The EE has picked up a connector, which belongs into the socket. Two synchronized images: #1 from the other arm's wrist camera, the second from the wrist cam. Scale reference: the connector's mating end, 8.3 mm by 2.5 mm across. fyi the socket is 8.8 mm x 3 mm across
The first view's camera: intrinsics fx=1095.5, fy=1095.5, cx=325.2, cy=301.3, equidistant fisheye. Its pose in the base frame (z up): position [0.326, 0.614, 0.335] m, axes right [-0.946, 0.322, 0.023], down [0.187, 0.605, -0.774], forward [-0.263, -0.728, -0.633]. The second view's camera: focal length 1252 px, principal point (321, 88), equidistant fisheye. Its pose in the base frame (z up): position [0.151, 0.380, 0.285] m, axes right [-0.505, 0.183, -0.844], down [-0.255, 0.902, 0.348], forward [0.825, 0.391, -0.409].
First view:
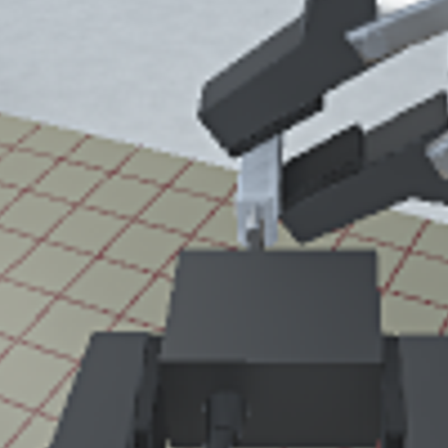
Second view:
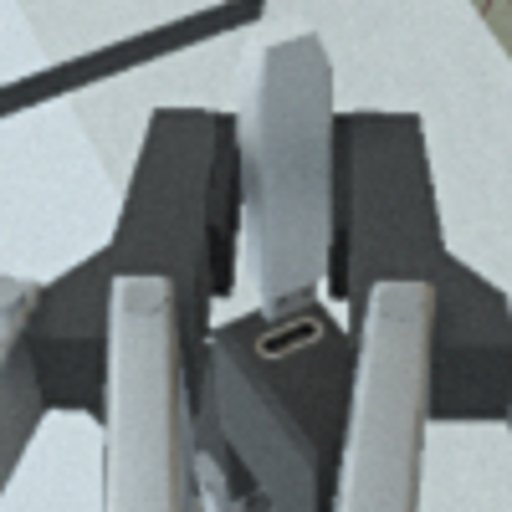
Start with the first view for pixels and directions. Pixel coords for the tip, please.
(253, 247)

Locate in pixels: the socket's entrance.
(239, 286)

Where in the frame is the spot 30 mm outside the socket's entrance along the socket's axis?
(250, 184)

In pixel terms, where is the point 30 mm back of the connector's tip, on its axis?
(262, 153)

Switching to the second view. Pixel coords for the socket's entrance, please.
(289, 337)

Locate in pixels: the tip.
(289, 306)

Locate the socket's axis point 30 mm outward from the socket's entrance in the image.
(285, 191)

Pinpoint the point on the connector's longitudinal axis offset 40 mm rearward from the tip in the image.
(284, 84)

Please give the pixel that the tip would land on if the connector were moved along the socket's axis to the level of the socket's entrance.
(291, 348)

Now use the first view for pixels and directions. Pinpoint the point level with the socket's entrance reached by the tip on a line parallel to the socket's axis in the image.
(250, 282)

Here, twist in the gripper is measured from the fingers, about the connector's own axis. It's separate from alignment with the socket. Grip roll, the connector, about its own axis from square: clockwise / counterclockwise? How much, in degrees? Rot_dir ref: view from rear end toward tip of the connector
counterclockwise, 31.0°

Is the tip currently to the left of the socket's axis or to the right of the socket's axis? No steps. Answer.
right

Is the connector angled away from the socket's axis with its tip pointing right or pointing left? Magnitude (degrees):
0.0°

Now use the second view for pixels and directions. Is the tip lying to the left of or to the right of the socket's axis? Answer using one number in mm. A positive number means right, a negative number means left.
0.2
